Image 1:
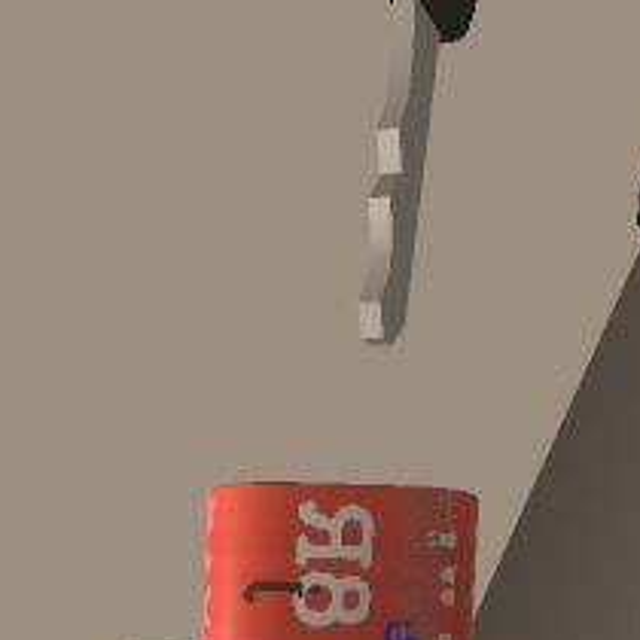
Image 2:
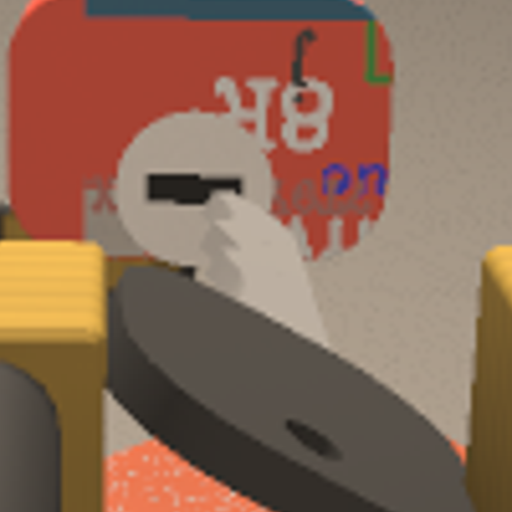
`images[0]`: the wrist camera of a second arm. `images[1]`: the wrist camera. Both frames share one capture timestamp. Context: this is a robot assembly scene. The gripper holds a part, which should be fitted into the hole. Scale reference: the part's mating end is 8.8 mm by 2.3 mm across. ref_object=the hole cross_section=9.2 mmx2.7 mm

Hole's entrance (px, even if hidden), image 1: [388, 511]
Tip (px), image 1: [376, 342]
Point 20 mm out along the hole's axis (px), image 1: [398, 313]
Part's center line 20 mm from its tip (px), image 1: [400, 148]
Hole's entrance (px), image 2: [194, 189]
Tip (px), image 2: [239, 211]
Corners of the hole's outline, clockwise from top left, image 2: [145, 174], [243, 175], [242, 204], [145, 203]
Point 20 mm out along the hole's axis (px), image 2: [200, 234]
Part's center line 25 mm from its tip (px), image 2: [261, 305]
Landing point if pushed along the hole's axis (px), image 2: [229, 173]
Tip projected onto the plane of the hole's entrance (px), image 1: [368, 514]

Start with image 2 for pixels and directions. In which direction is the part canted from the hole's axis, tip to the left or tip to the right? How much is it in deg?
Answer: 1 degree left

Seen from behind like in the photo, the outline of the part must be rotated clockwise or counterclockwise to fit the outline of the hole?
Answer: counterclockwise

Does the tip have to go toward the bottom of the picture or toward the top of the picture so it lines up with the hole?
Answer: Down

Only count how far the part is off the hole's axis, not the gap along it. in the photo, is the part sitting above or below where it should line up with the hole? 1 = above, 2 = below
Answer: 1

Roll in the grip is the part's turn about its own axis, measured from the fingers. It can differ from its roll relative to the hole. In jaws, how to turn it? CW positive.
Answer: -29°

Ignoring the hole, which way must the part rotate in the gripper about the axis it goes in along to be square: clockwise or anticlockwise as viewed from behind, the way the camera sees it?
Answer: anticlockwise

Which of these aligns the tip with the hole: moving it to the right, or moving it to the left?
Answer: Left

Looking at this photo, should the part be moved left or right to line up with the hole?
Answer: It should be moved left.

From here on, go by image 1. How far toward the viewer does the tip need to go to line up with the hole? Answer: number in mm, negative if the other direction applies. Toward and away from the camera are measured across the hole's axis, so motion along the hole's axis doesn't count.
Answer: 3.0
